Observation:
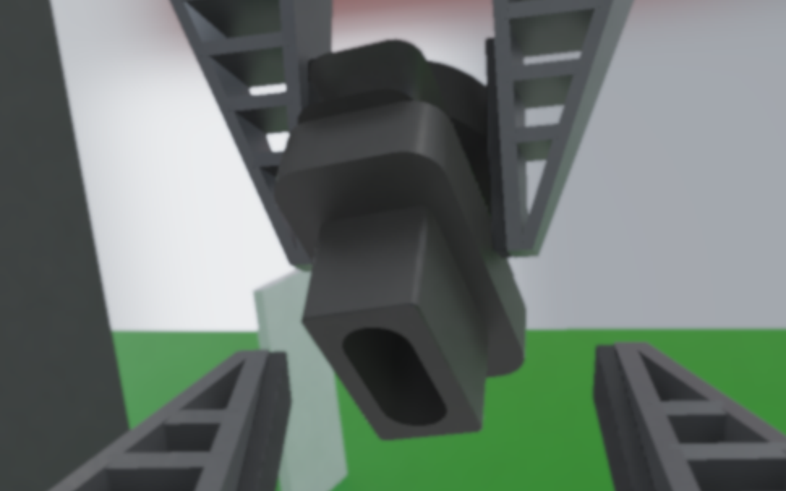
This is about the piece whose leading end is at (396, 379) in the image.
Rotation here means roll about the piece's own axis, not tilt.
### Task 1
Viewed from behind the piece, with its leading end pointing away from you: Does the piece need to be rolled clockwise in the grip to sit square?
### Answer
no
